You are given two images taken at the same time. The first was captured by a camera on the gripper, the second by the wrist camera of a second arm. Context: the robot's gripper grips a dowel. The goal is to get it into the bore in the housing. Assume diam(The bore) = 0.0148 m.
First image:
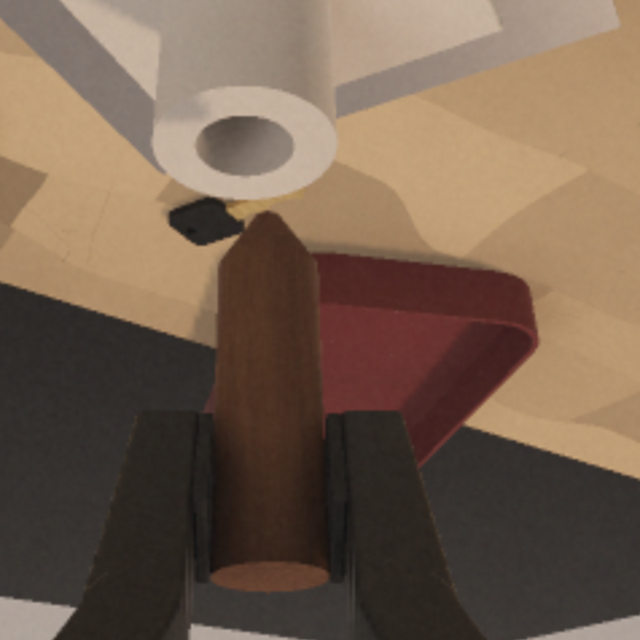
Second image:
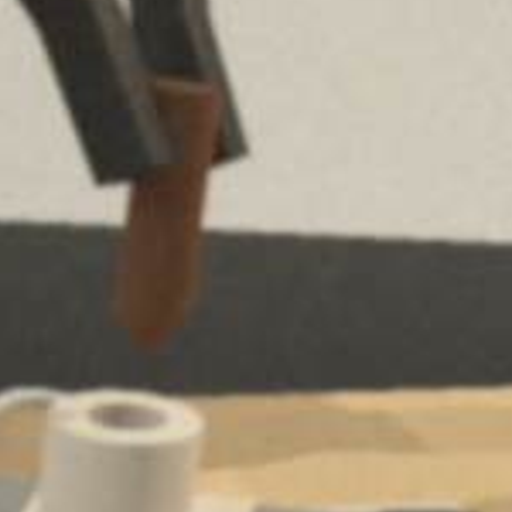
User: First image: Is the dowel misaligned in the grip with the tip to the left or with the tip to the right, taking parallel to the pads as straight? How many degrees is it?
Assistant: 0°
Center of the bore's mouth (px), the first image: (244, 147)
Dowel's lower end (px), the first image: (267, 218)
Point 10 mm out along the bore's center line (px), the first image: (244, 202)
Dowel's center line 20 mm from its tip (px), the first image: (268, 347)
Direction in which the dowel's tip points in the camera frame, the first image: [-0.01, -0.83, 0.56]
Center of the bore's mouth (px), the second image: (127, 416)
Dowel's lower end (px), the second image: (147, 347)
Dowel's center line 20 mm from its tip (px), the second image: (161, 242)
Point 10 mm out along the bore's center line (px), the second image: (133, 364)
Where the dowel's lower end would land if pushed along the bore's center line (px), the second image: (139, 412)
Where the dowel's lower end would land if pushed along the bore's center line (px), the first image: (267, 148)
